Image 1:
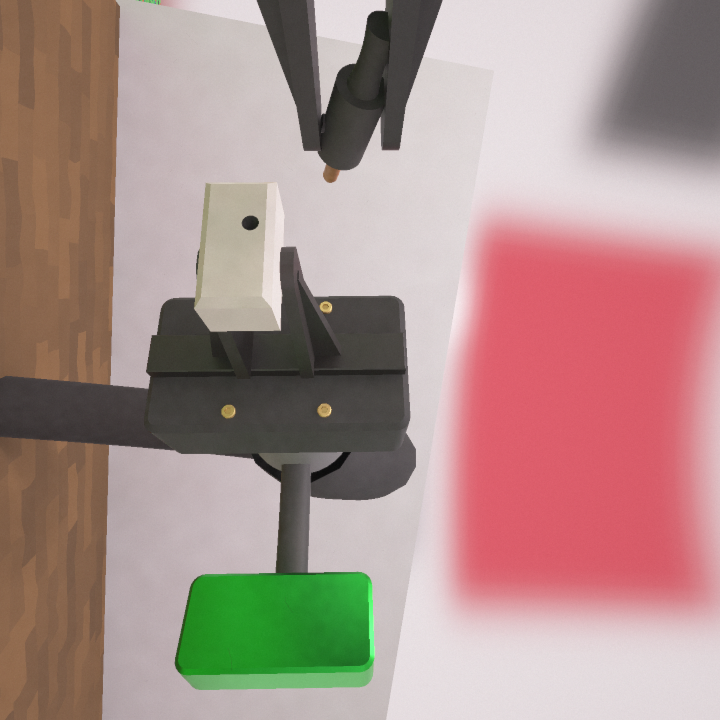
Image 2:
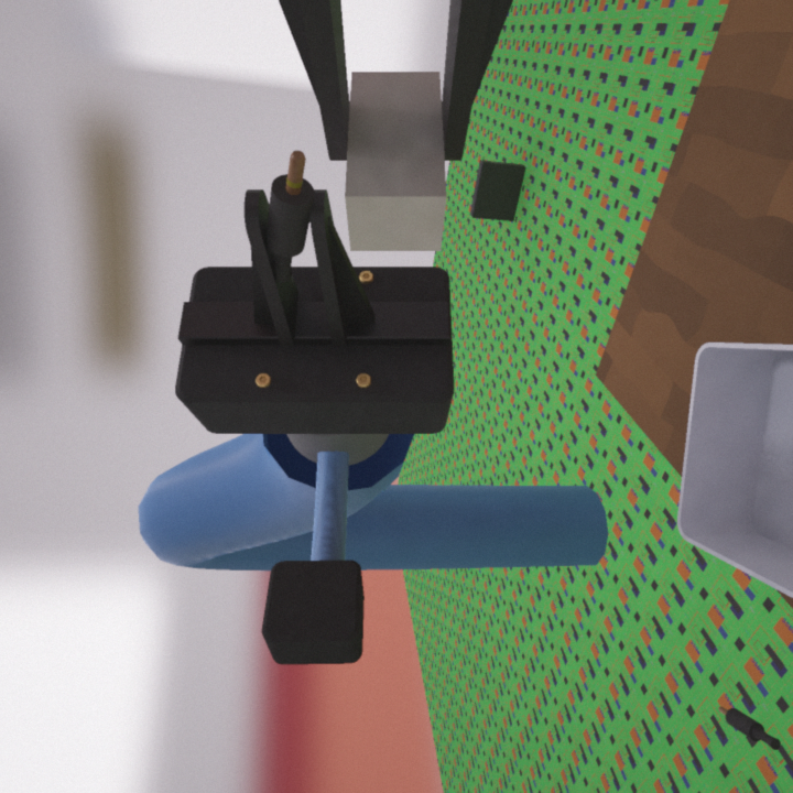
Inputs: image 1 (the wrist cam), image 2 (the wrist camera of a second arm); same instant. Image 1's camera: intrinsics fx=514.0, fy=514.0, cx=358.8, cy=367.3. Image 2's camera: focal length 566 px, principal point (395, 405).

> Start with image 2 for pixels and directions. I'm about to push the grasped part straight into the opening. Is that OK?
No. Swing the grasped part's rear end 16° to the right, pivoting on its tip. Shift the grasped part 17.5 mm to the right and 13.1 mm toward the viewer. Then slide it straight in.

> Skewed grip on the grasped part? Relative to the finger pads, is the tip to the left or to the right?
Right
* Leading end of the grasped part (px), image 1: (329, 178)
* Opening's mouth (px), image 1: (250, 222)
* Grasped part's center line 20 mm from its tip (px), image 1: (350, 119)
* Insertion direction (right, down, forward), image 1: [-0.01, 0.30, 0.95]
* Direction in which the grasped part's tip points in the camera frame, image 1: [-0.28, 0.26, 0.92]
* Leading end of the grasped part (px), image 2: (298, 154)
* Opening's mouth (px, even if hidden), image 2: (380, 181)
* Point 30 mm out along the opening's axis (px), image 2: (383, 271)
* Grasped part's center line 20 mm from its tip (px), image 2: (289, 218)
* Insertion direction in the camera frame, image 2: [0.00, -0.44, -0.90]
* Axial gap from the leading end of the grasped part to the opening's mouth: 2.1 mm
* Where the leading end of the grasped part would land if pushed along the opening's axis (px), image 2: (297, 146)
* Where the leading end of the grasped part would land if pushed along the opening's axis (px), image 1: (329, 183)

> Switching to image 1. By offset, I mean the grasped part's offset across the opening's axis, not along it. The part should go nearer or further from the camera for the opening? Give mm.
Nearer, 7.0 mm.

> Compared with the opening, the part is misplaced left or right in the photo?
Right
